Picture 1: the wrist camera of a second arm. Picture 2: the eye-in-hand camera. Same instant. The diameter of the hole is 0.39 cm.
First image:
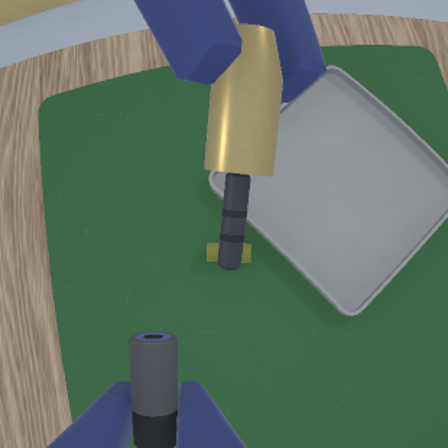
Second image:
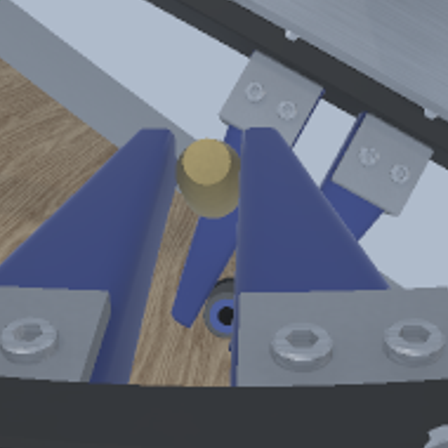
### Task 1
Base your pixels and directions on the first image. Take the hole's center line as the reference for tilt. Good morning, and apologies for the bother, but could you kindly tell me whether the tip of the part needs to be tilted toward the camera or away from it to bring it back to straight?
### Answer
Toward

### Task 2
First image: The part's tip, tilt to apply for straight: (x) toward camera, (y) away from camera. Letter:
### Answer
x

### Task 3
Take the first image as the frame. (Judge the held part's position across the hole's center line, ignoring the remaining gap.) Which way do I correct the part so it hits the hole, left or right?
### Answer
left

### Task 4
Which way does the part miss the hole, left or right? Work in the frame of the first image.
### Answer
right

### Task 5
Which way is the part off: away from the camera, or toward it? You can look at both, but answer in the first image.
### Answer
toward

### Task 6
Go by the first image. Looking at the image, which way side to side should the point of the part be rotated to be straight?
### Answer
Right

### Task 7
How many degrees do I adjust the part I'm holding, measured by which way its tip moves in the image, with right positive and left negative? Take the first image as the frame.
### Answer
4°

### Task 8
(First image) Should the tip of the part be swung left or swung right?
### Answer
It should be swung right.
